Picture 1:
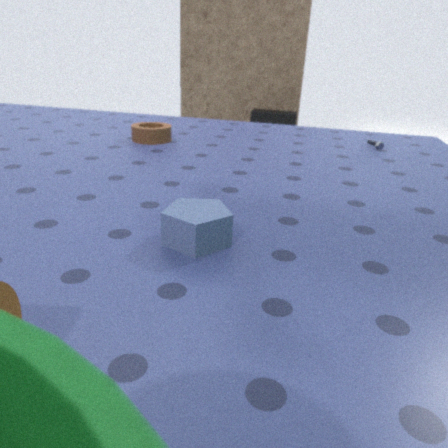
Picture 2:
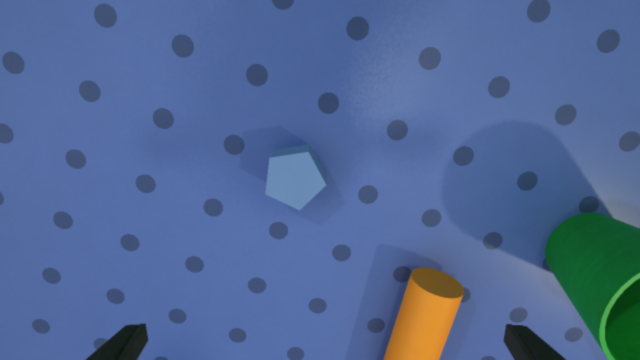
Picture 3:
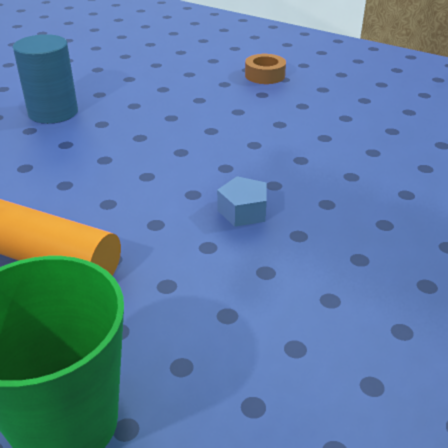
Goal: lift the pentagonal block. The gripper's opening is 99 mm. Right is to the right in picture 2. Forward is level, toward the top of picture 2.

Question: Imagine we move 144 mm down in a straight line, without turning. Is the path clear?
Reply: Yes
